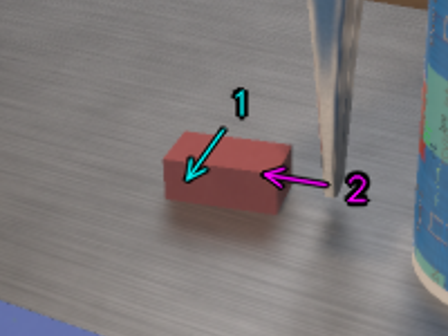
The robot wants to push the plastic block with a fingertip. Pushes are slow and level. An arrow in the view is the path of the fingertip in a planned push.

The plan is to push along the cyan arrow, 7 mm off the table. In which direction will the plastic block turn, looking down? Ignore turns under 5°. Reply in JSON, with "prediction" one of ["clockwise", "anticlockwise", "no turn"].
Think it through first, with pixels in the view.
The push goes from [223, 129] to [187, 178].
In the view, it goes mostly down.
The center of mass is at [229, 171]. Projected to the push's height, it's at [229, 176].
The push's line passes left of the center of mass.
Pushing down, left of the center of mass, turns it counterclockwise.
Answer: {"prediction": "anticlockwise"}
